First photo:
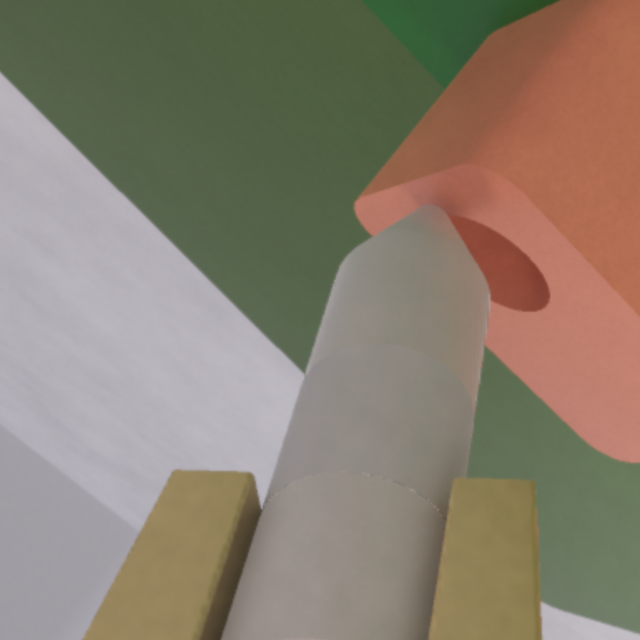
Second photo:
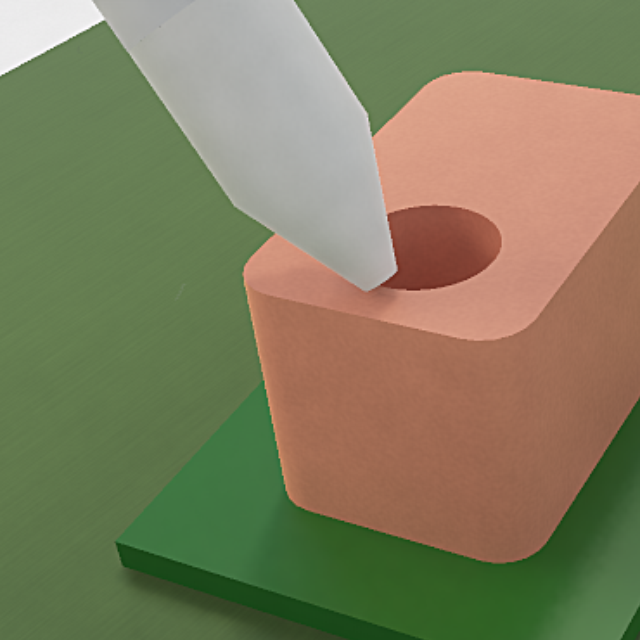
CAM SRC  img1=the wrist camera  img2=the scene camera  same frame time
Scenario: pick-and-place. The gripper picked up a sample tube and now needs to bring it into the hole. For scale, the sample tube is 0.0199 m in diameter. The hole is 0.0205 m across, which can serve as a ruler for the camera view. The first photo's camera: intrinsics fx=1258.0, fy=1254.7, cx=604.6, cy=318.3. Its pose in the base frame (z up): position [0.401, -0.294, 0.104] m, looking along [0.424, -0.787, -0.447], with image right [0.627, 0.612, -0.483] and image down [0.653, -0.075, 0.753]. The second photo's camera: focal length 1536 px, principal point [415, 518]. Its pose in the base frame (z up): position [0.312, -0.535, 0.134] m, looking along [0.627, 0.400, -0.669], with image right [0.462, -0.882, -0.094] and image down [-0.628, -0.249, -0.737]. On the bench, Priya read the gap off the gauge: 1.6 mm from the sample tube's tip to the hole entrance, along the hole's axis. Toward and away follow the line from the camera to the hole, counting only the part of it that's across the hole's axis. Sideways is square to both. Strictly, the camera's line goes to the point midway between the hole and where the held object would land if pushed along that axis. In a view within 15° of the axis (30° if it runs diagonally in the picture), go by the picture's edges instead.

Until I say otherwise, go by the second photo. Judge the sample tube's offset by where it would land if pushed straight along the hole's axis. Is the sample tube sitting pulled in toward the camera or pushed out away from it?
Pulled in toward the camera, 9 mm.
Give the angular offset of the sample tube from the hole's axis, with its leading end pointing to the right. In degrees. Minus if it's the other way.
27
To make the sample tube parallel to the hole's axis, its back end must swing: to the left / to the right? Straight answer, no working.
Right
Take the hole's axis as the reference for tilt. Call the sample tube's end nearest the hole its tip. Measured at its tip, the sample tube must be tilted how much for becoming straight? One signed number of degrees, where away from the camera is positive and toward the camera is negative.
+23°
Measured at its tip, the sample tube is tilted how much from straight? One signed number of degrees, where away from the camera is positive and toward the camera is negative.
-23°
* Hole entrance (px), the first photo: [488, 264]
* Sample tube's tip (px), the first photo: [430, 219]
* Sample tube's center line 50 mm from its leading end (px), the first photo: [371, 476]
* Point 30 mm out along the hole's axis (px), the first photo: [369, 430]
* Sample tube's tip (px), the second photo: [380, 280]
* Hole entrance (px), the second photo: [424, 246]
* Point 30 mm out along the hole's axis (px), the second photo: [401, 29]
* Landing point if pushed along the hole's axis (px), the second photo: [382, 290]
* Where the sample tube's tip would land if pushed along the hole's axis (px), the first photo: [436, 211]
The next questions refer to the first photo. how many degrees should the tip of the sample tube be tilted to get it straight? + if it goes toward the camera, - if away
+32°
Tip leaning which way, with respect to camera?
Away from the camera.
